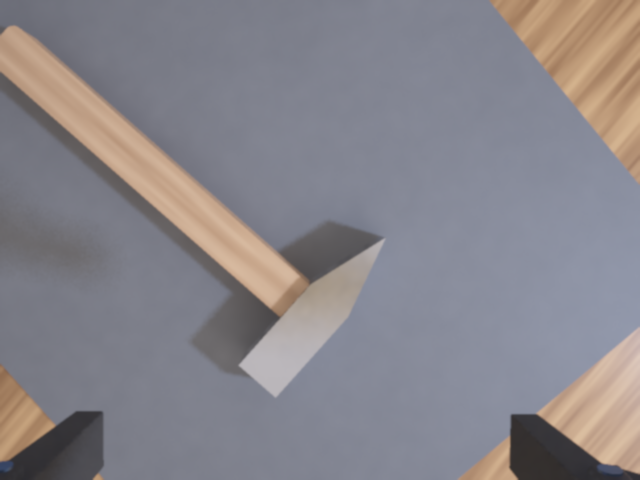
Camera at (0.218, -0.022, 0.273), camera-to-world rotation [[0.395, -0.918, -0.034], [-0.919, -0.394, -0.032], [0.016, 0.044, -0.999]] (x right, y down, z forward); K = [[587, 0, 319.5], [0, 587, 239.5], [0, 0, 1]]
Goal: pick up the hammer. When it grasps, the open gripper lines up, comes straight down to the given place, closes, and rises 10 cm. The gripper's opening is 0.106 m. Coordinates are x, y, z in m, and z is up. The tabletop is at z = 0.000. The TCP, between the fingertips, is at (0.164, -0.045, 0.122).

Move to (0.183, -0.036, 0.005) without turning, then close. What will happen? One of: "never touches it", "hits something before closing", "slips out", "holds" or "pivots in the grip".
holds
